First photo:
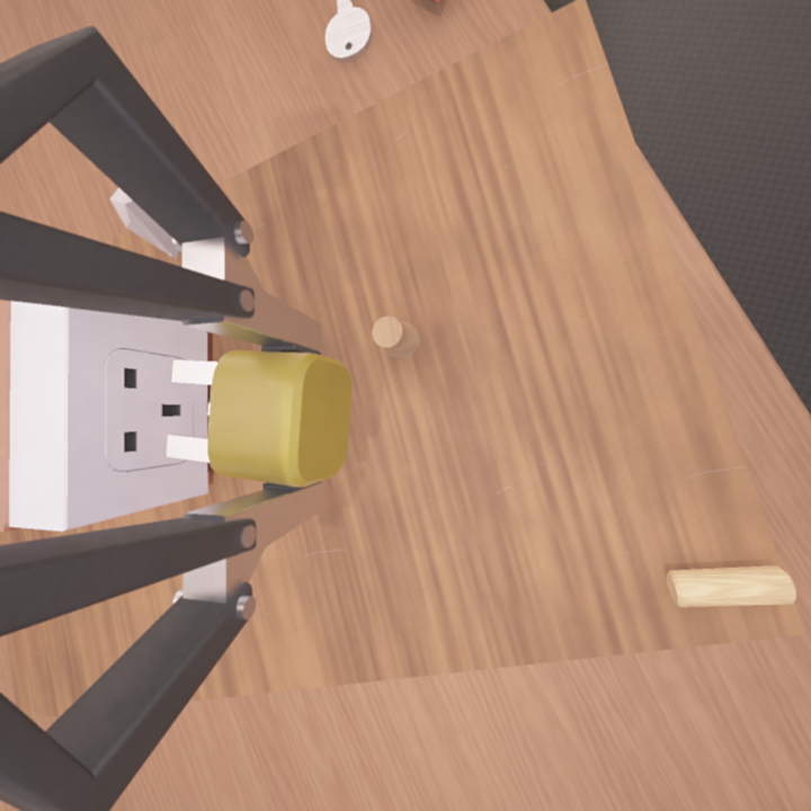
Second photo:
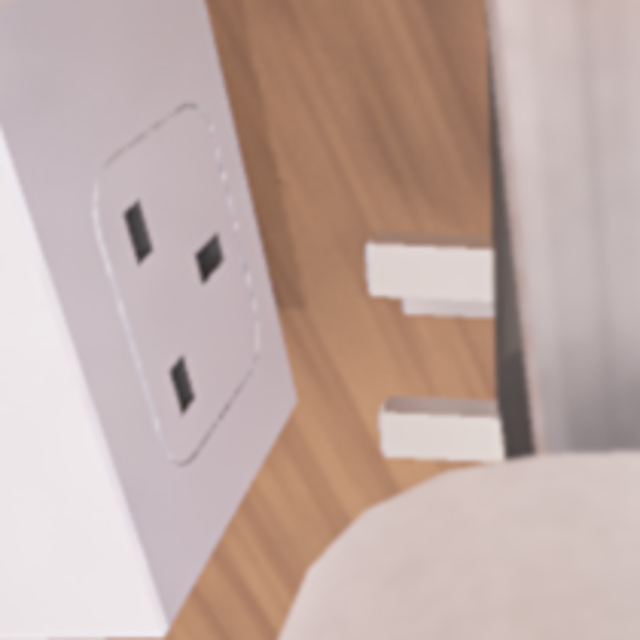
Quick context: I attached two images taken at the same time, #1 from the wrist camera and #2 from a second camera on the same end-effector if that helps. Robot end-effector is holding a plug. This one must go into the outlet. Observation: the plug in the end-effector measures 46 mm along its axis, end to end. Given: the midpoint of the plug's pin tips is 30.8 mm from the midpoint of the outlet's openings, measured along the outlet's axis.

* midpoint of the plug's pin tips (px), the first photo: (198, 408)
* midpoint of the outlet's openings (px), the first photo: (154, 410)
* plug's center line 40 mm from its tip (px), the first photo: (310, 418)
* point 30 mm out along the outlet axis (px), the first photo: (222, 408)
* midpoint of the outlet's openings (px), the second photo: (189, 280)
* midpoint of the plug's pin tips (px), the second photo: (394, 311)
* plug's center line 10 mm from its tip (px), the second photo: (473, 315)
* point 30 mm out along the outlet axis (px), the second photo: (407, 272)
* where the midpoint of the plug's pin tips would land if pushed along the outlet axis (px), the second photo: (155, 320)
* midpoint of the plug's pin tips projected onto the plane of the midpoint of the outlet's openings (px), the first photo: (124, 410)
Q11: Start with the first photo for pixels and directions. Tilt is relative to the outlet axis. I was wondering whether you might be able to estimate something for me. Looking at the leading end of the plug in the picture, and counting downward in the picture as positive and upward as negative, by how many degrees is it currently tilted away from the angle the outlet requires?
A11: -5°
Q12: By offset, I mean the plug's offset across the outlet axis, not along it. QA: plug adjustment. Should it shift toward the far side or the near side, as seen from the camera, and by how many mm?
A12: Far side, 11.6 mm
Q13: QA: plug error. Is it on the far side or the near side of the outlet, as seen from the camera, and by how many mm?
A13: Near side, 11.6 mm
